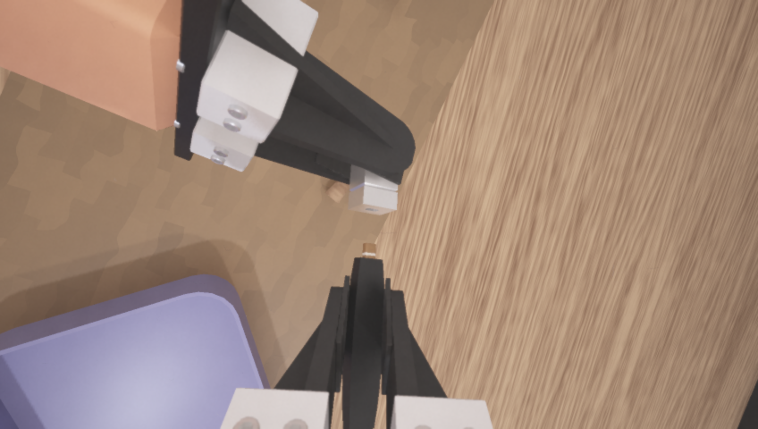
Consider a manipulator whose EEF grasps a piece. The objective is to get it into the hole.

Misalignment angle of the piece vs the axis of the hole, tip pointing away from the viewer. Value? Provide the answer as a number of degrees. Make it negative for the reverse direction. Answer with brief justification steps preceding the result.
Tip at [369, 243]
50 mm back along its center line: [359, 414]
If it were straight, that would be at [359, 415]
The difference has a component of 0.5 px away from the viewer
At about 1.15 px/mm, that's 0.5 / 1.15 = 0.4 mm
Its rear end leans asin(0.4 / 50) = 0° that way
So: 0
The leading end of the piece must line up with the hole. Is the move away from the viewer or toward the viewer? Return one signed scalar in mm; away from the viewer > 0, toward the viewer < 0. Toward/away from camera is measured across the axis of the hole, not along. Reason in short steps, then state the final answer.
Tip at [369, 243], hole at [371, 209]
Gap along the axis ≈ 11.1 mm
Pushed straight in, it lands at [371, 209]
Its miss has a component of 0.1 px away from the viewer
Scale that way ≈ 0.69 px/mm
Offset = 0.1 / 0.69 = 0.1 mm
So: -0.1
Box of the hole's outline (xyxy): [365, 208, 378, 211]
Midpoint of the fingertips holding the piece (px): [366, 300]
